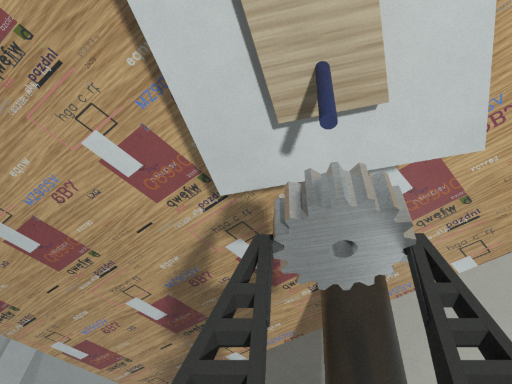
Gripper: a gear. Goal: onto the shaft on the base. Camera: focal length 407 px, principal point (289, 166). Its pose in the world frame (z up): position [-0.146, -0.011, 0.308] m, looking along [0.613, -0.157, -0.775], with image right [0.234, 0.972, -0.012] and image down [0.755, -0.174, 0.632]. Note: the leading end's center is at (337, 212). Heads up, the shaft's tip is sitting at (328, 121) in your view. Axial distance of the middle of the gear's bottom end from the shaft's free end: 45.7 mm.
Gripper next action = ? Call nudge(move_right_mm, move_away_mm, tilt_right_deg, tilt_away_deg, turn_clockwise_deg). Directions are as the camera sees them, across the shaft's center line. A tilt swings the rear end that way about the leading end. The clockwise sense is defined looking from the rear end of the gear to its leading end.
nudge(0.3, -4.3, -2, 0, 0)
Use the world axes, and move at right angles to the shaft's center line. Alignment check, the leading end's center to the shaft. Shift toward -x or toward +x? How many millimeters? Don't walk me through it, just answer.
4.2 mm -x
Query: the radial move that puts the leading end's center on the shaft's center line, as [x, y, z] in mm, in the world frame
[-4.2, 0.7, 0.0]
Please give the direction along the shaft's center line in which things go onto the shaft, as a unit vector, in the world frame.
[0.00, 0.00, -1.00]
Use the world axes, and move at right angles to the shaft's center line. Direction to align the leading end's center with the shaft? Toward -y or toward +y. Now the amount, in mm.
0.7 mm +y
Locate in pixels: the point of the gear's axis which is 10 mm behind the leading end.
(341, 236)
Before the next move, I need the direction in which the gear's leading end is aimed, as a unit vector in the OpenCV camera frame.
[-0.03, -0.63, 0.77]
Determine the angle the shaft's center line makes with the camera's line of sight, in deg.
33
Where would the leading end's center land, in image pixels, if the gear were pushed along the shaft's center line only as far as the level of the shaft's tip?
(328, 130)
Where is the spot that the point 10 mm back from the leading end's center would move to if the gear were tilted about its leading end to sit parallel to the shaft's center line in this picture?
(340, 236)
